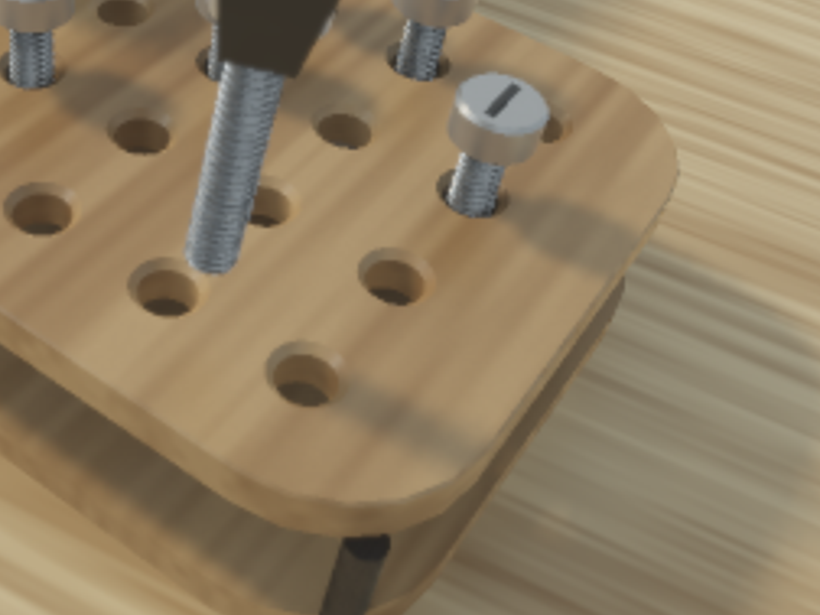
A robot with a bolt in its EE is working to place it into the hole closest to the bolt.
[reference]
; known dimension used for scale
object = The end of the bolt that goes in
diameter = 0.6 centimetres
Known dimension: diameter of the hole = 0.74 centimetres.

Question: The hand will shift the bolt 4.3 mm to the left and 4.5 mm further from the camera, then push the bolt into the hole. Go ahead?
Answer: Not yet. Swing the bolt's rear end 4 deg to the left, pivoting on its bottom. Then make that move, and push it straight in.
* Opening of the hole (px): (168, 287)
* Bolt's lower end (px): (210, 256)
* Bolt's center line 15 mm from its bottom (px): (234, 155)
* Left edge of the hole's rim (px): (136, 283)
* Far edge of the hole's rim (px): (171, 264)
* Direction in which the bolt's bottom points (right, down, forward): [-0.16, 0.69, 0.71]
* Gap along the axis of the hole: 10.6 mm
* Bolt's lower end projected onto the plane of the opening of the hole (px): (202, 320)
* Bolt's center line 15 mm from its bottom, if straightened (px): (224, 153)
